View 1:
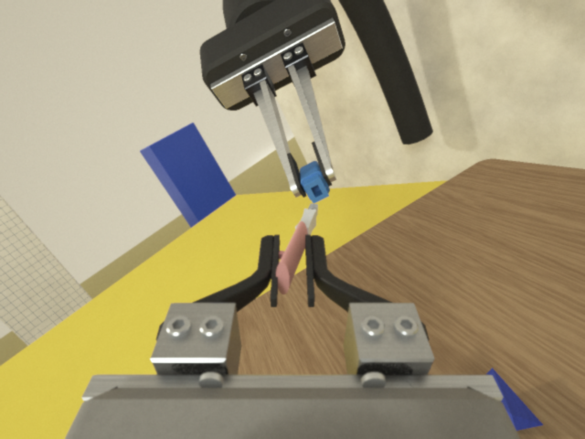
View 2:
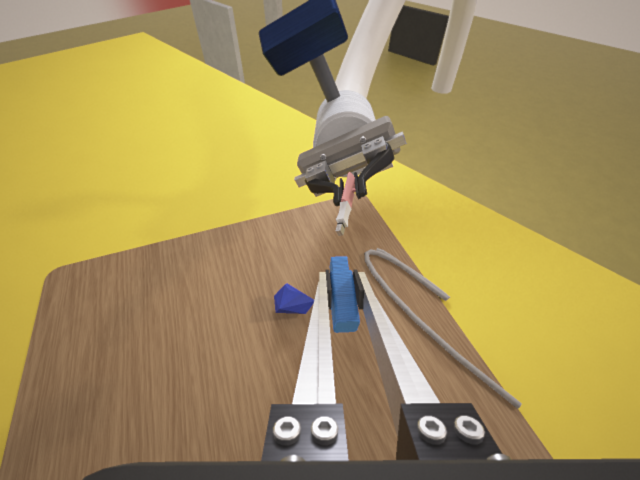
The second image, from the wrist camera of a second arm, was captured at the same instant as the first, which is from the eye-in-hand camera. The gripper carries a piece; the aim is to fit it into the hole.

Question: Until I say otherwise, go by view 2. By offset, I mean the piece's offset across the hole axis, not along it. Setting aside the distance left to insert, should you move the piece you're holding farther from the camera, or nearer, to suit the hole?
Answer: Nearer
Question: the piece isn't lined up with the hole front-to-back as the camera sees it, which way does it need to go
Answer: forward, toward the camera
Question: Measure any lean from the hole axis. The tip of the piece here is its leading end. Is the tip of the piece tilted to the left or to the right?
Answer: The tip is tilted to the left.
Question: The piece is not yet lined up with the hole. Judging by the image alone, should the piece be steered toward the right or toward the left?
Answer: Toward the left
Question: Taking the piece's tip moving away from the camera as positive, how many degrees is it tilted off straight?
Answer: -3°
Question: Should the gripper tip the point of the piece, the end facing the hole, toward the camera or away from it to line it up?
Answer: Away from it
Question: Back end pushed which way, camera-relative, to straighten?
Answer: Toward the camera.
